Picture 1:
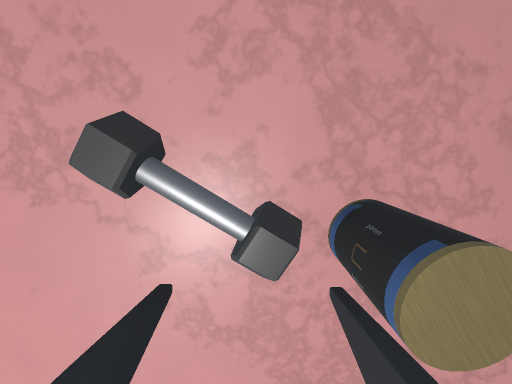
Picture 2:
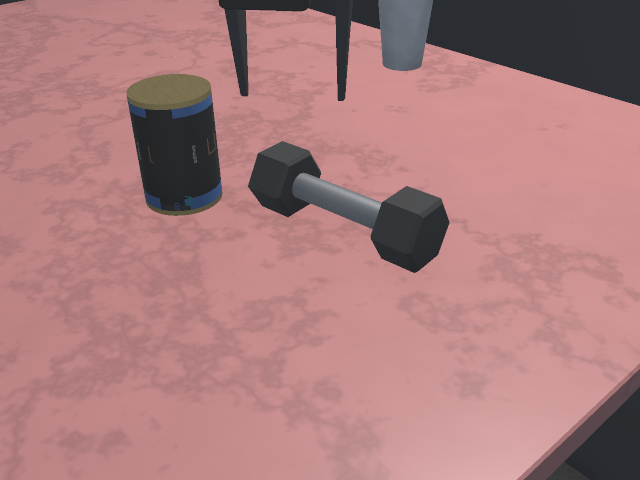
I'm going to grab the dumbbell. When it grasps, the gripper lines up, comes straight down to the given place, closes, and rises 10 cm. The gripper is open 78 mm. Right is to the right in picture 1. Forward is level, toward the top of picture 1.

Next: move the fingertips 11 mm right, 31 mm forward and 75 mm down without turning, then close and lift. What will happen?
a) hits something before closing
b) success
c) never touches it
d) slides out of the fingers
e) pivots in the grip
c

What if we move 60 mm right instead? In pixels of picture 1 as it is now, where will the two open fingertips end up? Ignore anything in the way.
(294, 287) and (449, 290)

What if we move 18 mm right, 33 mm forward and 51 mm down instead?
(222, 200) and (333, 203)
